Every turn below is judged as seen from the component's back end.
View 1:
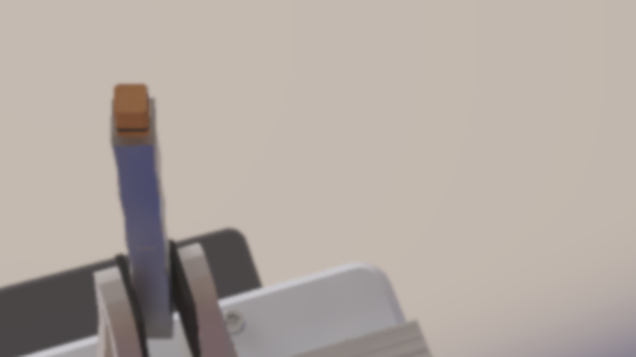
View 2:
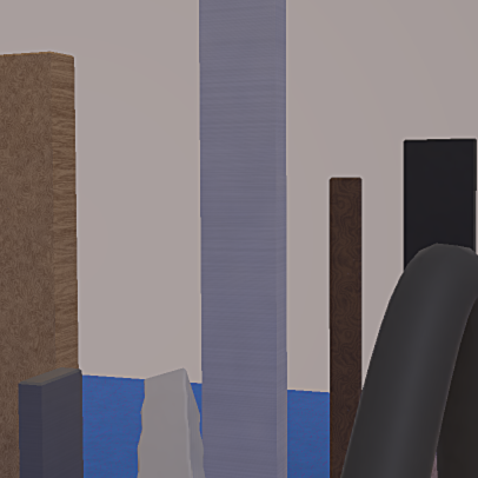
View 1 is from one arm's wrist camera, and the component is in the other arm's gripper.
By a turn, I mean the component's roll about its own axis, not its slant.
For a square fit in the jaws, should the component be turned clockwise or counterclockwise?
clockwise
